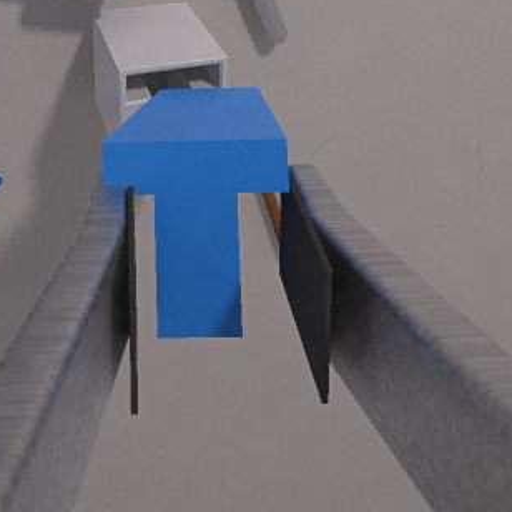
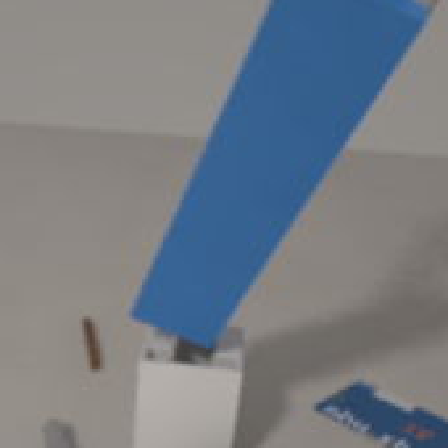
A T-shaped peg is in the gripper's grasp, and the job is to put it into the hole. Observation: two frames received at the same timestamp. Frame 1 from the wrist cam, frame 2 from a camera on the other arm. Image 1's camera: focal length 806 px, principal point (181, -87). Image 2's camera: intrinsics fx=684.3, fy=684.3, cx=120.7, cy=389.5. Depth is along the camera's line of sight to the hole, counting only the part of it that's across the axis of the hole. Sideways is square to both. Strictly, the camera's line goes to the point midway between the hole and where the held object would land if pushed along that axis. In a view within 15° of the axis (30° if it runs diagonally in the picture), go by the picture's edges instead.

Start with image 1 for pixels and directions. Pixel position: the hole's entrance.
(174, 114)
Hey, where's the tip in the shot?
(210, 138)
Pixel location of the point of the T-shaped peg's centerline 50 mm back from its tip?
(207, 162)
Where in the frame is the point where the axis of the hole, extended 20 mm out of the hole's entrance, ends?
(190, 143)
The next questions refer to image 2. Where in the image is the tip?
(178, 301)
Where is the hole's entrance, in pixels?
(194, 343)
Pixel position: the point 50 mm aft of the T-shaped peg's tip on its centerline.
(227, 210)
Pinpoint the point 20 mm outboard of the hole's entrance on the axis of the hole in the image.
(199, 297)
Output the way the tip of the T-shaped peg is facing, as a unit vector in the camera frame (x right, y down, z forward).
[-0.26, 0.50, 0.83]
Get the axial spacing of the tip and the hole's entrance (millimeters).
16.7 mm
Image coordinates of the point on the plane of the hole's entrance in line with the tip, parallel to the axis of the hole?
(175, 339)
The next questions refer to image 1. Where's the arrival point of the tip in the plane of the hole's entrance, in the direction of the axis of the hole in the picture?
(196, 114)
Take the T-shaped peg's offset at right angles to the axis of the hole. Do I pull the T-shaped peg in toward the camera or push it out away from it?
Pull it in toward the camera, 4.5 mm.
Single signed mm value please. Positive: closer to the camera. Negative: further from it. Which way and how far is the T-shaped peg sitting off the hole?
-4.5
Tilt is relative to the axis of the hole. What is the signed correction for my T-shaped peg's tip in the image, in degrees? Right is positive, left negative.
-5°
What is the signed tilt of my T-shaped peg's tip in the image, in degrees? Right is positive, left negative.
5°
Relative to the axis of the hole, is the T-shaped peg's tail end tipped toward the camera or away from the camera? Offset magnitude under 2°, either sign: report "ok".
toward
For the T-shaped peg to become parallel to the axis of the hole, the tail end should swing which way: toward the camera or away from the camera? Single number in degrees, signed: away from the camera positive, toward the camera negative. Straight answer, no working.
29
